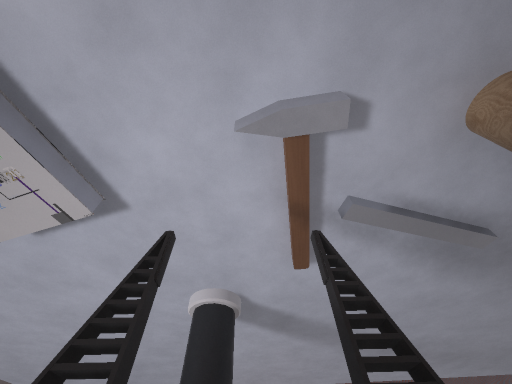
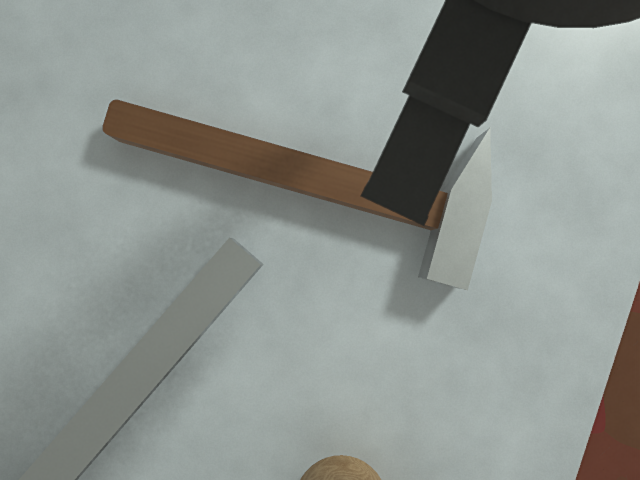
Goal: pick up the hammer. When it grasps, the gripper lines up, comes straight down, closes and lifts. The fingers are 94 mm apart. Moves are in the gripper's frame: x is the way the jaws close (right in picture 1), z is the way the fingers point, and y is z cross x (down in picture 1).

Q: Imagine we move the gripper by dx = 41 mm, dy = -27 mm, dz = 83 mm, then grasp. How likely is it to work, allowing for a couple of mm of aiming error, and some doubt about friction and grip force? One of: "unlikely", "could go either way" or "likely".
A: likely

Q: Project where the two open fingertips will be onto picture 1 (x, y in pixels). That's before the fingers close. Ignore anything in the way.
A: (238, 145) and (340, 146)

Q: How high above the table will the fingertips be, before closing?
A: 9 mm
